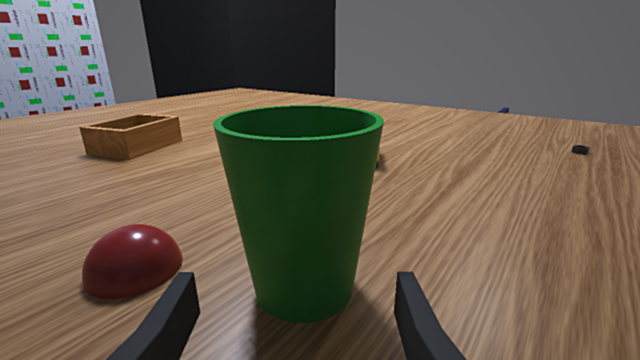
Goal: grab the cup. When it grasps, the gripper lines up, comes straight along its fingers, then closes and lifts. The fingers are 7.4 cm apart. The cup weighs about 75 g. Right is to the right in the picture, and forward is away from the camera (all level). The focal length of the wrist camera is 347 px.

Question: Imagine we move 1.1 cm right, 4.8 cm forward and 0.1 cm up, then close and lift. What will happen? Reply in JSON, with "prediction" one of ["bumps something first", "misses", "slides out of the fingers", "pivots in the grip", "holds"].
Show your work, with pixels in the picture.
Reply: Open fingertips: (251, 228) and (398, 227)
Their height above the table: 4.8 cm
Way in: a finger hits the cup at (245, 220).
Answer: {"prediction": "bumps something first"}
